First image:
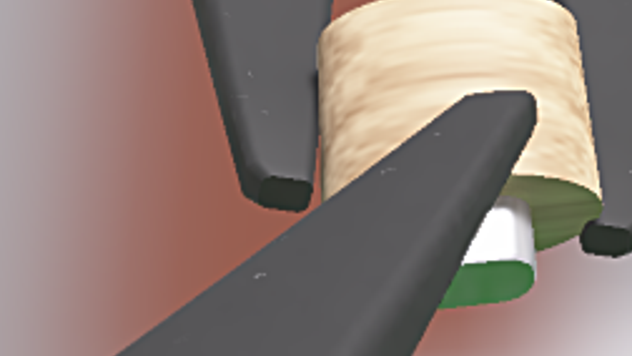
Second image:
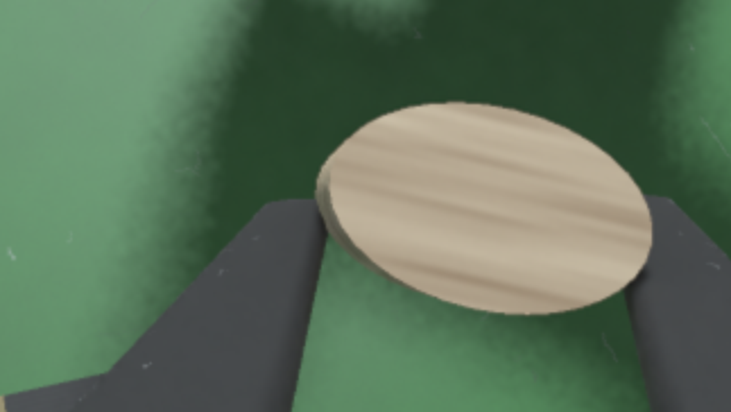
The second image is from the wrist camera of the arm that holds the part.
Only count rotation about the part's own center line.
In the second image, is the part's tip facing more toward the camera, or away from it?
away
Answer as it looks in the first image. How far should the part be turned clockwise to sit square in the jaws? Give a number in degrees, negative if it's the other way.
13.5
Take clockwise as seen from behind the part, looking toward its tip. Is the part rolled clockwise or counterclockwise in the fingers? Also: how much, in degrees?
13.5 degrees clockwise
